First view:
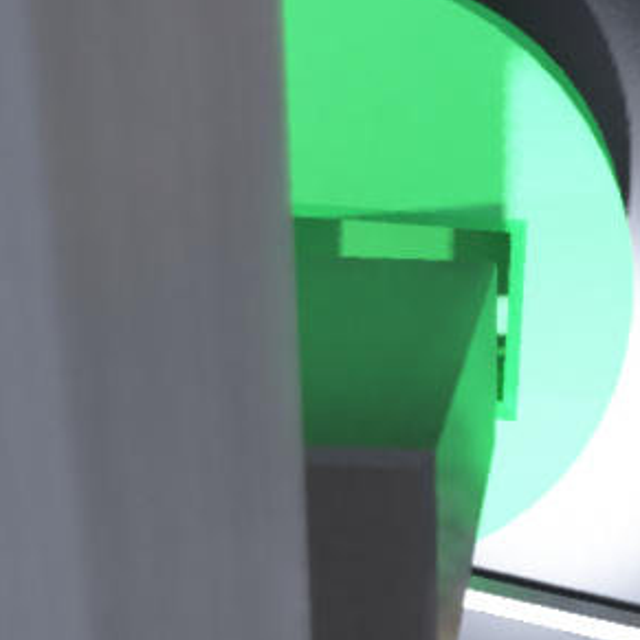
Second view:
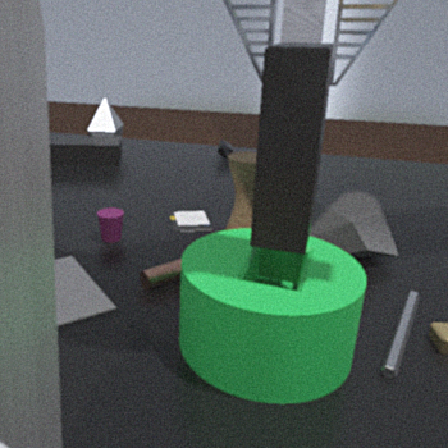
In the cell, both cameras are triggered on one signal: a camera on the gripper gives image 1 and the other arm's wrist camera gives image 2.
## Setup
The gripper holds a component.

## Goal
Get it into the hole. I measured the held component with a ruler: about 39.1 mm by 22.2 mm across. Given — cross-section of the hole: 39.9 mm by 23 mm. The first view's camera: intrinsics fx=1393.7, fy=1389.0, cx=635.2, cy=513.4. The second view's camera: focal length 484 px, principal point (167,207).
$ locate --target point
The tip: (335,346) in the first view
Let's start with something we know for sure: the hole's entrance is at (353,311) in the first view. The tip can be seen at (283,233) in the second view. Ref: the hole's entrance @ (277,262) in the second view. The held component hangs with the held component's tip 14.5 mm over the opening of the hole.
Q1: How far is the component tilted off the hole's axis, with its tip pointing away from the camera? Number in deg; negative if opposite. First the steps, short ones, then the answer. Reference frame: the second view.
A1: If it were straight, the component would be seen about 67° from end-on
It's seen about 67° from end-on
Its back end leans 67 - 67 = 0°
=> 0
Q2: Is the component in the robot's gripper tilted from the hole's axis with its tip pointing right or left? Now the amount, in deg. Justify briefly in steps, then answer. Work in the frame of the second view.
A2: Tip at (283,233)
50 mm back along its center line: (295,118)
If it were straight, that would be at (295,118)
The difference has a component of 0.8 px left
At about 2.59 px/mm, that's 0.8 / 2.59 = 0.3 mm
Its back end leans asin(0.3 / 50) = 0° that way
=> 0 deg
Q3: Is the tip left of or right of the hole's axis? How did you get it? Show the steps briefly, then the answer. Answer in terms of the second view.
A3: Tip at (283,233), hole at (277,262)
Gap along the axis ≈ 14.5 mm
Pushed straight in, it lands at (280,262)
Its miss has a component of 2.8 px right
Scale that way ≈ 2.31 px/mm
Offset = 2.8 / 2.31 = 1.2 mm
=> Right
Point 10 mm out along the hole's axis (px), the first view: (341,327)
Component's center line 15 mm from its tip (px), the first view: (313,376)
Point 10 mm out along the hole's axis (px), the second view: (279,242)
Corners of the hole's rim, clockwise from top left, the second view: (261,240), (309,248), (297,288), (241,277)
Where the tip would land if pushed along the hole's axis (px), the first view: (353,320)
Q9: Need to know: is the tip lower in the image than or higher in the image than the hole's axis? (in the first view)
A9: Lower
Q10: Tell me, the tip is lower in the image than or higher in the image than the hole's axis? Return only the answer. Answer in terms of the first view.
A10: Lower
